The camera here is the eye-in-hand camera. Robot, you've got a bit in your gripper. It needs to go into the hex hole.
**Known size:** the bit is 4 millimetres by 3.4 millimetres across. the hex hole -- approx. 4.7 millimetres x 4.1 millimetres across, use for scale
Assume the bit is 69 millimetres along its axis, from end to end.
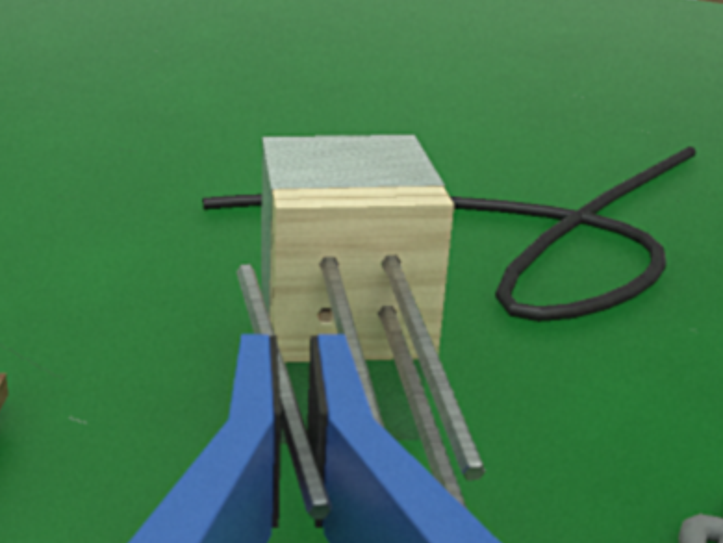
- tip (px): [245, 270]
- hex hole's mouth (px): [326, 315]
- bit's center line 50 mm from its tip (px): [292, 424]
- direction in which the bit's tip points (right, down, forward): [-0.15, -0.37, 0.92]
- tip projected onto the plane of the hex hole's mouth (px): [244, 262]

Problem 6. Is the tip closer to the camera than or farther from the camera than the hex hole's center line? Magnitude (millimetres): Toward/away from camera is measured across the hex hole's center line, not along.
closer, 18 mm

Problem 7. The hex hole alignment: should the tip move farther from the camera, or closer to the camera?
farther

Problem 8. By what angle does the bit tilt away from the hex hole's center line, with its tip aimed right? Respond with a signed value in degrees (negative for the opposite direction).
-6

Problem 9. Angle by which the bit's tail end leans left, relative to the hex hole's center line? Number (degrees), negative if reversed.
-6

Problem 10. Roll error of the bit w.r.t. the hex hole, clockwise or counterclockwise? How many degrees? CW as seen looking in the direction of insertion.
Hard to tell from this view: somewhere between 9° clockwise and 22° counterclockwise. I'd look again from closer, or from another side.
